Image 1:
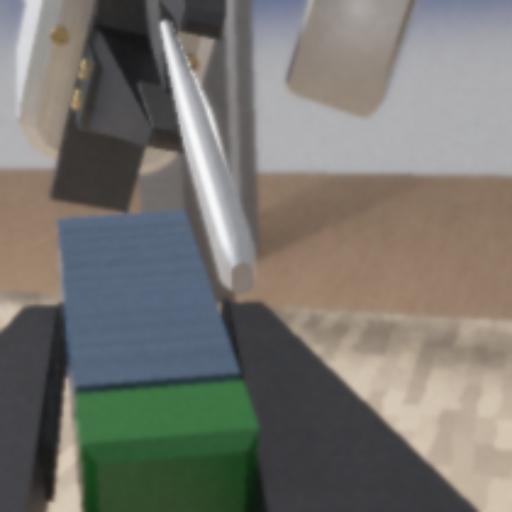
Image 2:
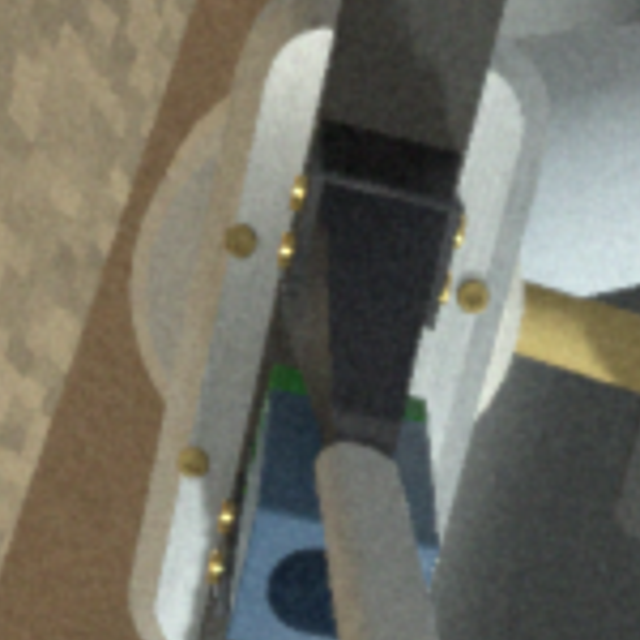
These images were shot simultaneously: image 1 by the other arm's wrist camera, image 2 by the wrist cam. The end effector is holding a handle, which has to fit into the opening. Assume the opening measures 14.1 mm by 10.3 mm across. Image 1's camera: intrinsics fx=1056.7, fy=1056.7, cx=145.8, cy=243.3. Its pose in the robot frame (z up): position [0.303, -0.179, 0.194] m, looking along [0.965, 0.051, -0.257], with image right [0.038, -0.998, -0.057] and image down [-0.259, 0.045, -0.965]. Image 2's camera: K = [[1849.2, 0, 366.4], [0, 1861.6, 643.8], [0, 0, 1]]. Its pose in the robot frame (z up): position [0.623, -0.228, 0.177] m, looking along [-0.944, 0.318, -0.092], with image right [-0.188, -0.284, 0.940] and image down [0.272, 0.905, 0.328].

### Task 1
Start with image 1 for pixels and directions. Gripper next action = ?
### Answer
Swing the handle's tail end 3 degrees to the left and 4 degrees away from the viewer, pivoting on its leading end. Twist it 4 degrees anticlockwise, as seen from its tail end. Shift the handle 15.2 mm to the left and 5.2 mm toward the viewer. Then guide it straight in.
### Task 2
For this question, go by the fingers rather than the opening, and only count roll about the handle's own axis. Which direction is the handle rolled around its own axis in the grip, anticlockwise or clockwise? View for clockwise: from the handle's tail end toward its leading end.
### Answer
Clockwise
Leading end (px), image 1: (242, 278)
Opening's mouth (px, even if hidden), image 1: (122, 280)
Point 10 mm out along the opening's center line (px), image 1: (115, 244)
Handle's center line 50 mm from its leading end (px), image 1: (193, 116)
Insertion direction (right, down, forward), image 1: [0.12, 0.47, -0.87]
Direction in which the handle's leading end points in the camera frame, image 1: [0.09, 0.53, -0.84]
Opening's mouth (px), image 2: (331, 595)
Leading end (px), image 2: (354, 458)
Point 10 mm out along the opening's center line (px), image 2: (329, 638)
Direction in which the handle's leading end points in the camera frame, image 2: [-0.08, -0.46, 0.89]
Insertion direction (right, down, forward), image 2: [0.00, -0.47, 0.88]
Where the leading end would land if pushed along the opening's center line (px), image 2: (354, 457)
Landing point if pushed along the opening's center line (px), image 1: (242, 280)
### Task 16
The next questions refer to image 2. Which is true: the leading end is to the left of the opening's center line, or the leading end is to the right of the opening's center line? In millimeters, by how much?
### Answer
Right, 2.2 mm
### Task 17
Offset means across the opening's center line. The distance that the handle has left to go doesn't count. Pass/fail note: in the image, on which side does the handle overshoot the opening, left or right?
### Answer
Right
